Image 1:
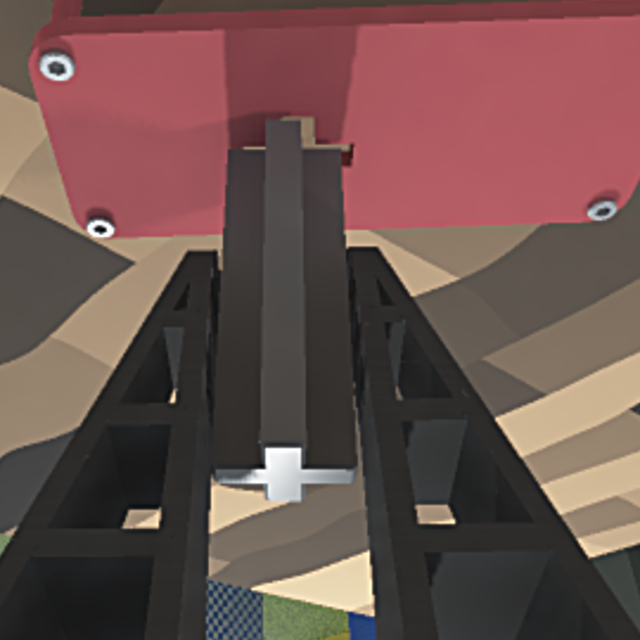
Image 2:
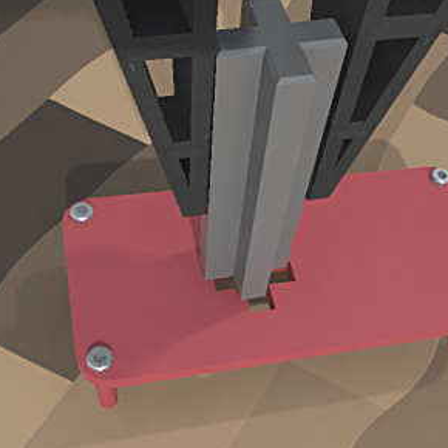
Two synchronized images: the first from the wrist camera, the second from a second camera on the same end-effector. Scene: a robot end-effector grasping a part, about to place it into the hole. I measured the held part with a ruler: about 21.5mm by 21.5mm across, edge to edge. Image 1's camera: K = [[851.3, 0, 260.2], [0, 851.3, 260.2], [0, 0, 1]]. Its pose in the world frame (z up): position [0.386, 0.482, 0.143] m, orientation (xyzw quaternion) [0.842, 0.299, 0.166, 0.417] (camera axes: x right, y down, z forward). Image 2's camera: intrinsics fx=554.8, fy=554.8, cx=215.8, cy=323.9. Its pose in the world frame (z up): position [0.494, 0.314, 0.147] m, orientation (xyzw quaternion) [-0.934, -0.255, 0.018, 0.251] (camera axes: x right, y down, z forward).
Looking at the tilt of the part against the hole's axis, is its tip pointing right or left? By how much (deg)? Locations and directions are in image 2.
2° right
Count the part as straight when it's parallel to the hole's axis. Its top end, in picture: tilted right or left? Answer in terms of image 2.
left
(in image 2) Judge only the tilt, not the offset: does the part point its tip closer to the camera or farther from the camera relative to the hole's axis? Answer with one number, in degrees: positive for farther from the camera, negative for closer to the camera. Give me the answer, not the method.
1
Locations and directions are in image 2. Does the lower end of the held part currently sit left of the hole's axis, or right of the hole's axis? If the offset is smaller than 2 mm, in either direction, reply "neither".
left
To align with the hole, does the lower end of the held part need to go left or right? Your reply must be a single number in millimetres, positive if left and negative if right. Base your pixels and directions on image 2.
-3.5
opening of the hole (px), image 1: [297, 157]
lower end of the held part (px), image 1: [284, 157]
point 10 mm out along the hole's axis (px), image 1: [300, 195]
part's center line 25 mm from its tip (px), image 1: [284, 261]
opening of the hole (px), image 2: [253, 275]
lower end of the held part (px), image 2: [242, 264]
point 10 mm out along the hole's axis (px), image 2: [259, 253]
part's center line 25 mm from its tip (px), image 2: [252, 201]
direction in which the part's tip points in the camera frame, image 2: [-0.05, 0.47, 0.88]
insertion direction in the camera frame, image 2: [-0.09, 0.48, 0.87]
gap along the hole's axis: 2.1 mm
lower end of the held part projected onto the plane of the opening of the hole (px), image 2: [241, 269]
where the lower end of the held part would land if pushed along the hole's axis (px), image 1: [283, 149]
